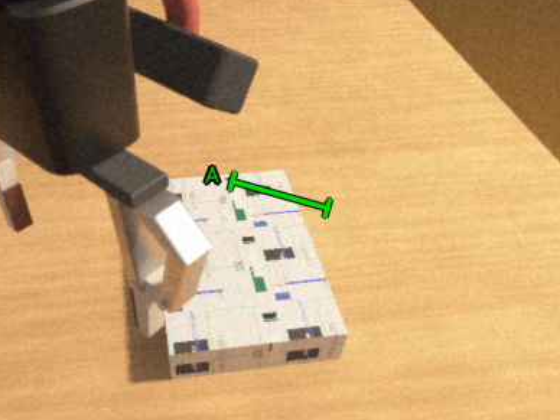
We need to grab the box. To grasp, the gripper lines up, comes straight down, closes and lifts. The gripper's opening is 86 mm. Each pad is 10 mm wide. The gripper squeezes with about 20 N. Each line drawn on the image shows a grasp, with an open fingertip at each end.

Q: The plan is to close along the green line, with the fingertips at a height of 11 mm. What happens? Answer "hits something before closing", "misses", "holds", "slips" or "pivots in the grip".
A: slips
